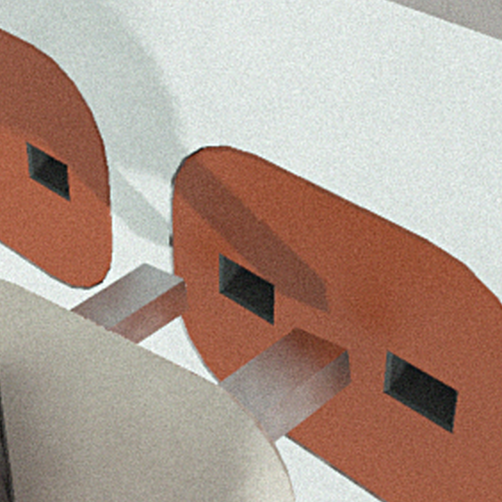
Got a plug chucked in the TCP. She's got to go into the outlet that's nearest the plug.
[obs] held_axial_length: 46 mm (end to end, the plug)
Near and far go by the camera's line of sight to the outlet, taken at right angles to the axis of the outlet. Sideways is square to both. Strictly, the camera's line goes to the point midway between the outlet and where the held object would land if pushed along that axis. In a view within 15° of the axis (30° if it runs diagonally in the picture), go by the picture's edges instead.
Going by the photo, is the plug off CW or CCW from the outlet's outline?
It's off 10° CCW.

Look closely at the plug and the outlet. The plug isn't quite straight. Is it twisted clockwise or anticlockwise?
anticlockwise

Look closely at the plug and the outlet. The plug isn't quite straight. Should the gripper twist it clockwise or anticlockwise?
clockwise

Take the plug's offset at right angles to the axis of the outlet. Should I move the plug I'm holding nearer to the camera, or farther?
I should move it nearer.

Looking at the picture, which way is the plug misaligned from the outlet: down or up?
Up

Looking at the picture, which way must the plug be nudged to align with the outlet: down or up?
Down

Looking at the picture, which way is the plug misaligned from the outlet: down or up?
Up
